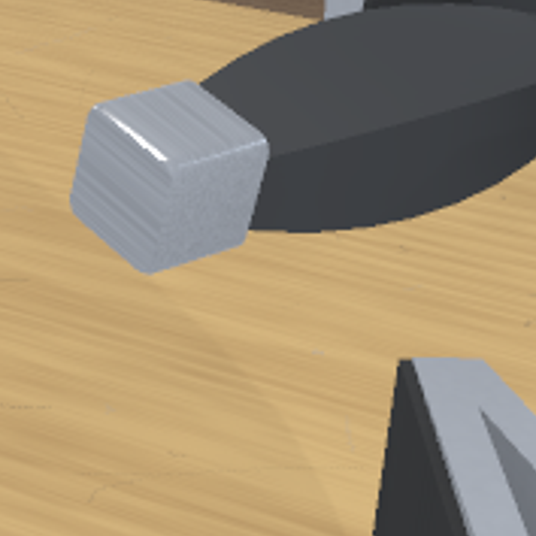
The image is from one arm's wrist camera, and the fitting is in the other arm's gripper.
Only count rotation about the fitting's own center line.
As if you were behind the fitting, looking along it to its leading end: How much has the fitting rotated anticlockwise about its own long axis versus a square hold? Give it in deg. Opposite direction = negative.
14
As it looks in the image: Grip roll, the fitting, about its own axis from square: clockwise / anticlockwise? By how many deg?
Clockwise, 14°
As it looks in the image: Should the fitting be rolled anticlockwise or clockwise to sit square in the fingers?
Anticlockwise
